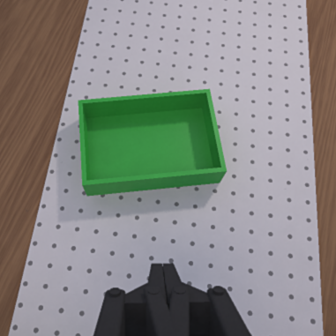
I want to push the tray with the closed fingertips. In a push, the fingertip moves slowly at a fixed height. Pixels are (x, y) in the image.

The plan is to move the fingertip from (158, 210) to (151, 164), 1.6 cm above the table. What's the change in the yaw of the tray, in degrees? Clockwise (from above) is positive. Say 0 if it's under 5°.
0
